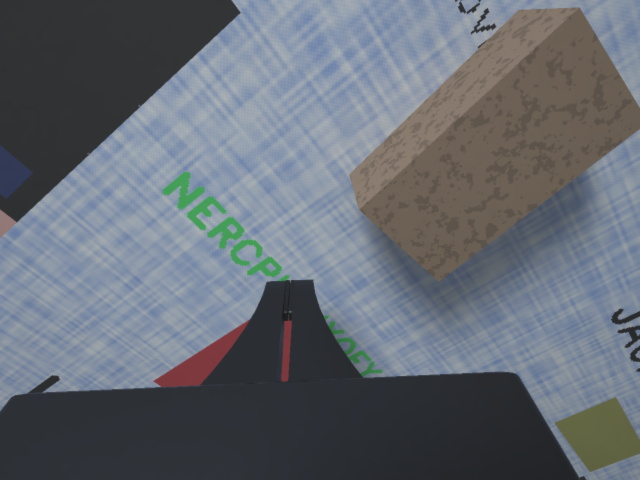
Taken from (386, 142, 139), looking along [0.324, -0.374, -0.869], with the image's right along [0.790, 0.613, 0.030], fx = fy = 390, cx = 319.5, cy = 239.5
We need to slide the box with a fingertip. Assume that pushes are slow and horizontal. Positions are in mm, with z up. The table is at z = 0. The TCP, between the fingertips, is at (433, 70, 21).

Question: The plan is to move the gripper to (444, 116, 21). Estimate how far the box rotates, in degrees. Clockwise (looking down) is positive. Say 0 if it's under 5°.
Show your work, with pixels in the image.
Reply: The push goes from (290, 284) to (399, 211).
In the image, it goes mostly right.
The center of mass is at (476, 152). Projected to the push's height, it's at (483, 157).
The push's line passes through the center of mass.
Pushing right, through the center of mass, slides it with almost no turn.
Answer: 0

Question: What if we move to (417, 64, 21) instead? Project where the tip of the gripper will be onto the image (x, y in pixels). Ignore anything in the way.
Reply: (244, 274)
